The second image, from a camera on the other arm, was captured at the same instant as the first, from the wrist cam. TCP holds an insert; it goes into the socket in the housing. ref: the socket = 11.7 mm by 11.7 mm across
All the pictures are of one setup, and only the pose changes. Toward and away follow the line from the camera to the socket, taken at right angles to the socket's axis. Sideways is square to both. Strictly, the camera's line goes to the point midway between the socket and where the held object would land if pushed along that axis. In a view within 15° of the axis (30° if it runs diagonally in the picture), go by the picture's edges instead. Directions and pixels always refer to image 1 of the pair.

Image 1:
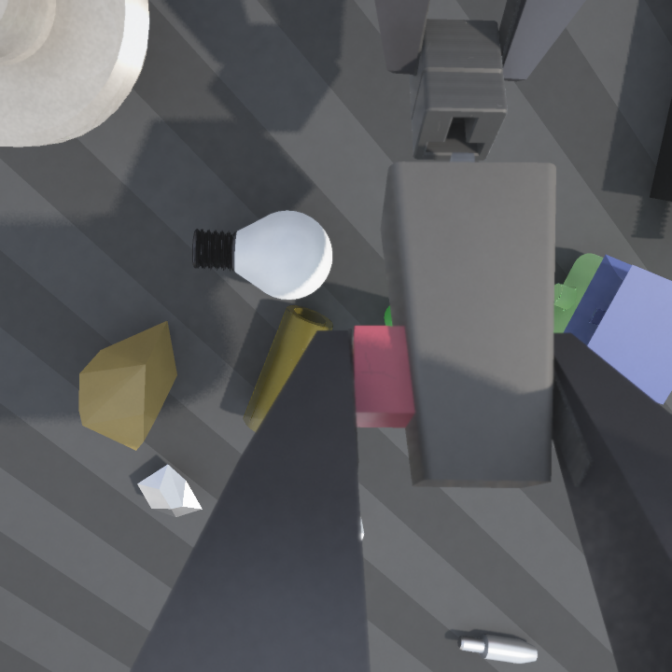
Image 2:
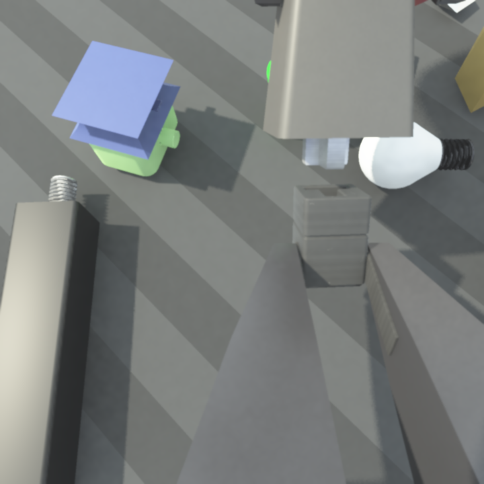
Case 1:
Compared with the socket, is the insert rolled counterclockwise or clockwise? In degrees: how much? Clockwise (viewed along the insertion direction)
Counterclockwise, 2 degrees
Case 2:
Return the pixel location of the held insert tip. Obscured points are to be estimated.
[457, 168]
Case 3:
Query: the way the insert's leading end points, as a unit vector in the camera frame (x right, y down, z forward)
[0.02, -0.95, 0.31]
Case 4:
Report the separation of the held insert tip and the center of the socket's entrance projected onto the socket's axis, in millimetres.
5.9 mm

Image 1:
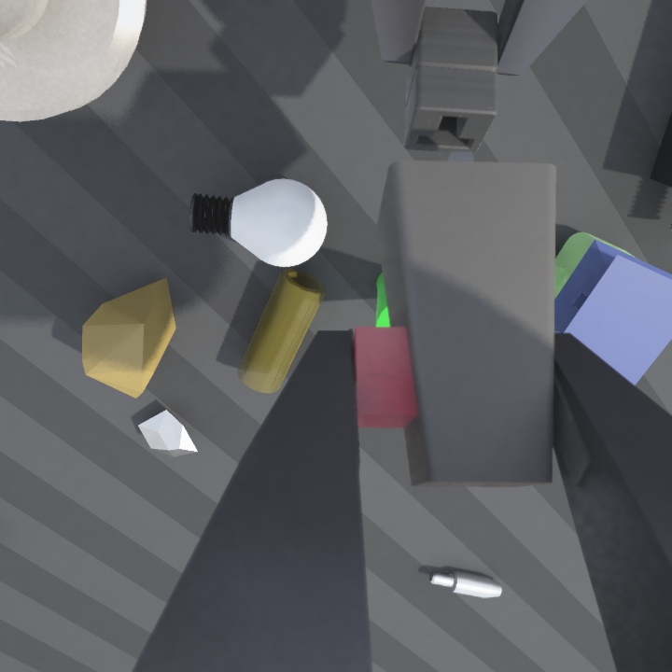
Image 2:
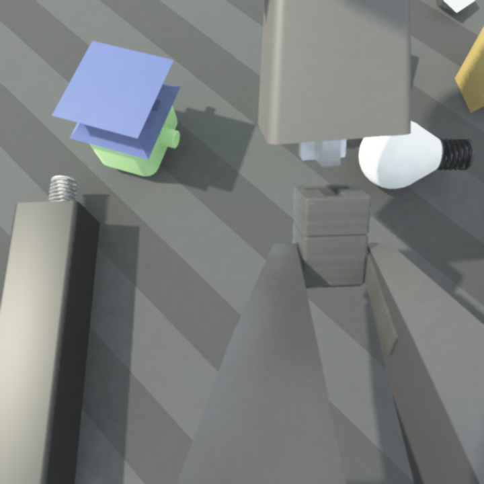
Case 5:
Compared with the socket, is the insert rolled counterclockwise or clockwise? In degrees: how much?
0 degrees
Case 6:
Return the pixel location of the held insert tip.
[455, 166]
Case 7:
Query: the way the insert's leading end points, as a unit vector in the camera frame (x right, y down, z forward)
[0.00, -0.96, 0.29]
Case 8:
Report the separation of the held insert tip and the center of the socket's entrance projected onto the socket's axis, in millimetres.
7.7 mm

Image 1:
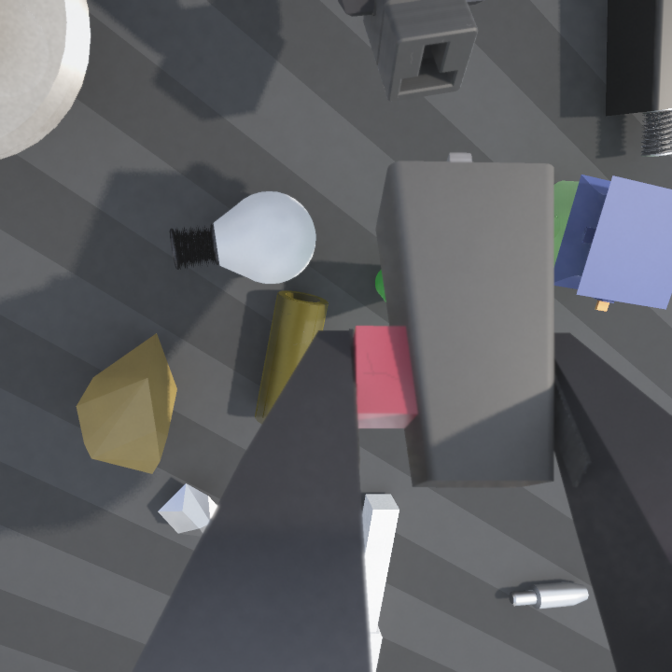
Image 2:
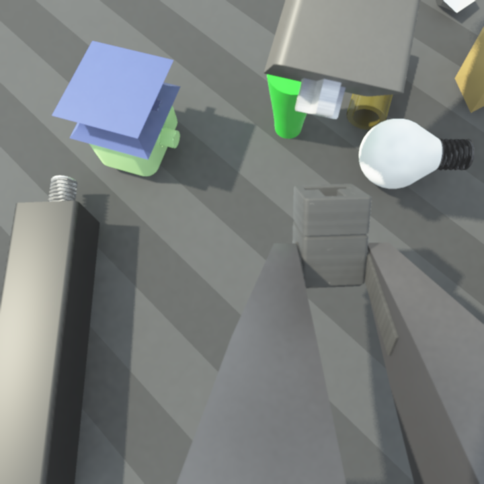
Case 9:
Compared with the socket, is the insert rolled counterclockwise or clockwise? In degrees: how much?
0 degrees
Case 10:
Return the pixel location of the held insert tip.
[453, 168]
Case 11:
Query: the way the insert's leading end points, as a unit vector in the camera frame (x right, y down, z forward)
[0.00, -0.95, 0.31]
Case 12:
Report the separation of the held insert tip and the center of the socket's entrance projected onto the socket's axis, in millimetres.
18.3 mm

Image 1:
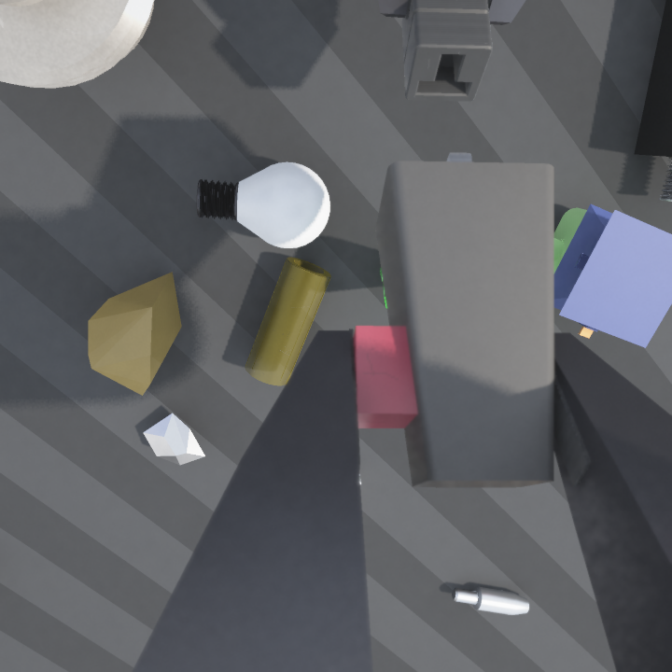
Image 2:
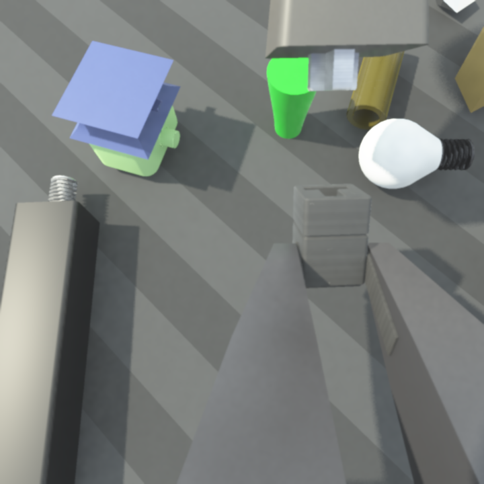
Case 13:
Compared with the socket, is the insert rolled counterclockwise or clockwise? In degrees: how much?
0 degrees
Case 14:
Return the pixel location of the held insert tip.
[453, 168]
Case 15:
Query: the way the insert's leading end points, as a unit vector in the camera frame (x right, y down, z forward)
[0.00, -0.95, 0.31]
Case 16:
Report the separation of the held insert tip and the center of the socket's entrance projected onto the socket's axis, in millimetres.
24.3 mm

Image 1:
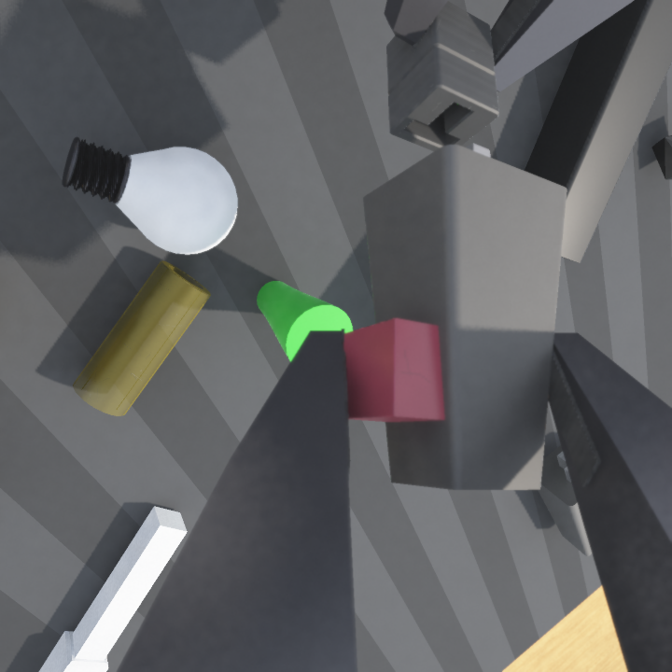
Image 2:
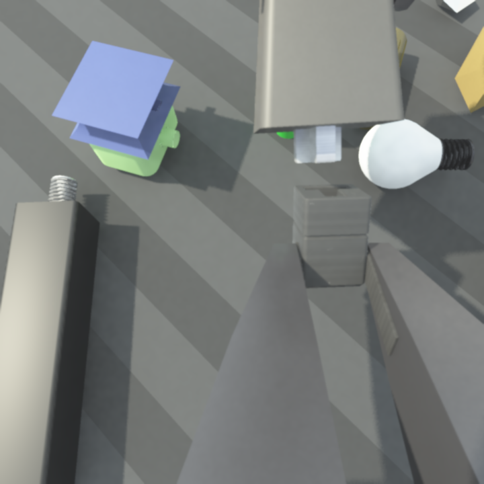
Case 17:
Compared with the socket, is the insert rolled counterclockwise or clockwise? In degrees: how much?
Clockwise, 1 degree
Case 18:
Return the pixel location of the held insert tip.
[461, 157]
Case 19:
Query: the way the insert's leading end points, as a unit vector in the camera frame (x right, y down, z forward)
[0.04, -0.98, 0.19]
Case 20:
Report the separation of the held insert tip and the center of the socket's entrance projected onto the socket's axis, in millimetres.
7.6 mm

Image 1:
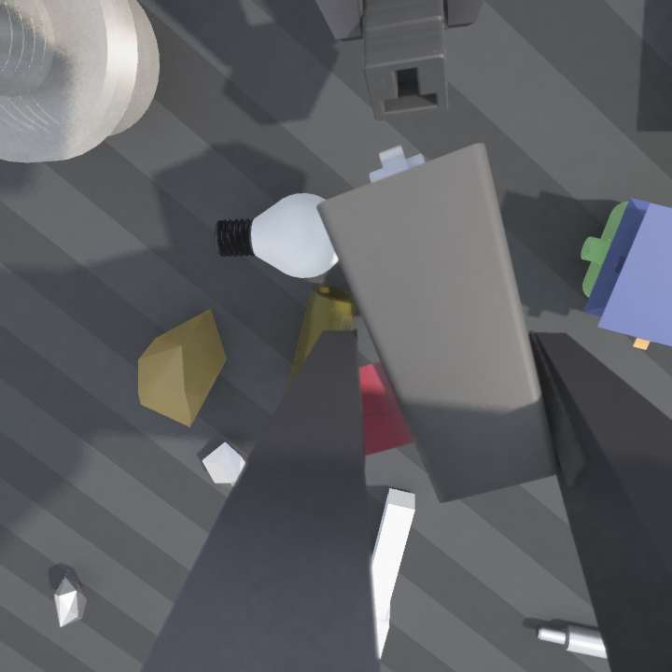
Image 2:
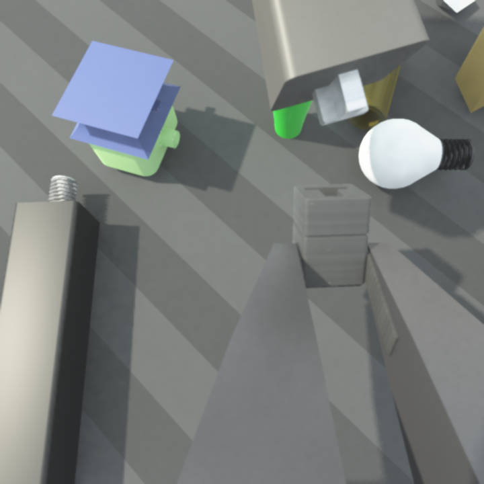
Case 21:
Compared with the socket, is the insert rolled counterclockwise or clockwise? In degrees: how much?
Counterclockwise, 3 degrees
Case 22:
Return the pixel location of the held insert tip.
[393, 159]
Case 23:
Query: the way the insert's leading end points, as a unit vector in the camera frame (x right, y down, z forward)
[-0.28, -0.95, 0.13]
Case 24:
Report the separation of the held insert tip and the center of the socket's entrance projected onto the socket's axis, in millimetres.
18.7 mm
